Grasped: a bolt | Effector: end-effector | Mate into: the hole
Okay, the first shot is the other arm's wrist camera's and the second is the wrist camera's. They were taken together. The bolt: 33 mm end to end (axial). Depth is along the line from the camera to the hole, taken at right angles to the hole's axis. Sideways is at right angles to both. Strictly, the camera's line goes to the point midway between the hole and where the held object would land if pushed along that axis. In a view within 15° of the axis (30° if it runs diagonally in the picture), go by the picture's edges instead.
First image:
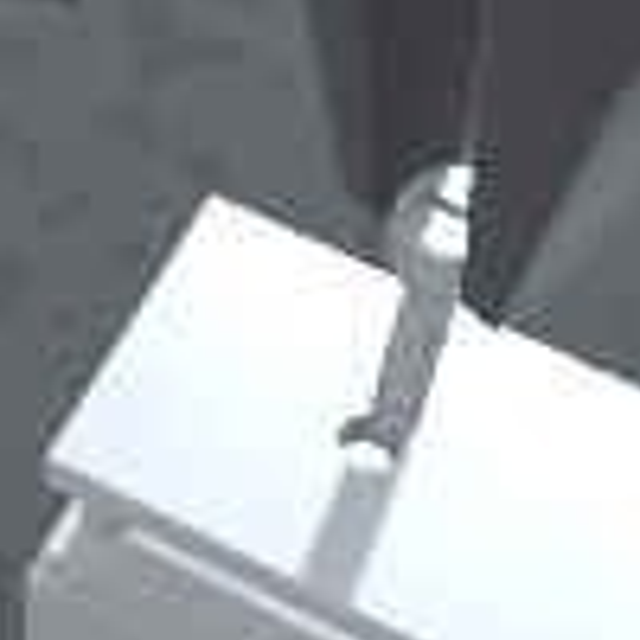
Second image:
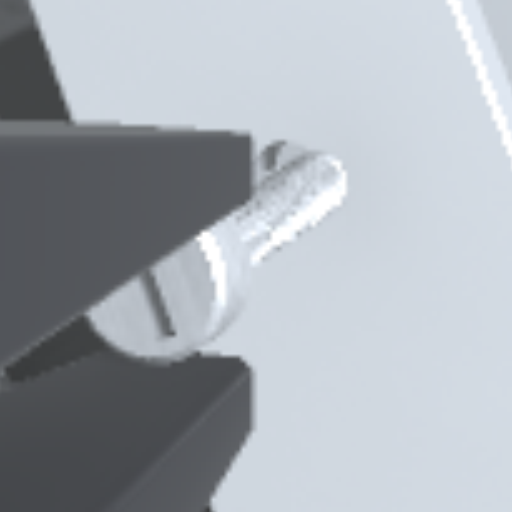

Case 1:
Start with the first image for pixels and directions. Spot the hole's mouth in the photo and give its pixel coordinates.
[369, 442]

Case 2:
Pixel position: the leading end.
[393, 419]

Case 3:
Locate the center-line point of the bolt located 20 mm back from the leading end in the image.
[430, 300]

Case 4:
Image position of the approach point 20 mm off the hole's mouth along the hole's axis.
[397, 329]

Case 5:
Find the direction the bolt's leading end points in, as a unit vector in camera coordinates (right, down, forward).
[-0.04, 0.57, 0.82]

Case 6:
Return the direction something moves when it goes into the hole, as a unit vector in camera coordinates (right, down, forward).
[-0.01, 0.56, 0.83]

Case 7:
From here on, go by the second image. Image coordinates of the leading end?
[316, 184]

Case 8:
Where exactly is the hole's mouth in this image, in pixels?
[286, 180]

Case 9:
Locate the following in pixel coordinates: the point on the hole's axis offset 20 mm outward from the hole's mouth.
[180, 232]

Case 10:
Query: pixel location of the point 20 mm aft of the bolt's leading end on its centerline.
[223, 239]

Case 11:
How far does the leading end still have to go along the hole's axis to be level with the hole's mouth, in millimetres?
1.1 mm

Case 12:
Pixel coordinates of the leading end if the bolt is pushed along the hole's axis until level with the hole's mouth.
[322, 182]

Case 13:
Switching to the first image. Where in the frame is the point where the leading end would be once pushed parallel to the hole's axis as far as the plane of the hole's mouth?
[391, 425]

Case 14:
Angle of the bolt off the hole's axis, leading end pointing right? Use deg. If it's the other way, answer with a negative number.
-1

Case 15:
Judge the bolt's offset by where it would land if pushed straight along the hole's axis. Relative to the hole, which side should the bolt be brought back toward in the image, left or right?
Left

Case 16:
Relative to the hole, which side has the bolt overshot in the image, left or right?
Right

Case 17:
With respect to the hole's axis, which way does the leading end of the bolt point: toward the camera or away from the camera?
toward

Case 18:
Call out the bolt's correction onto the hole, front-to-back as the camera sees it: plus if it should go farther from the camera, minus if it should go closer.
-2.3 mm

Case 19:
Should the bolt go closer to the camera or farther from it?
Closer
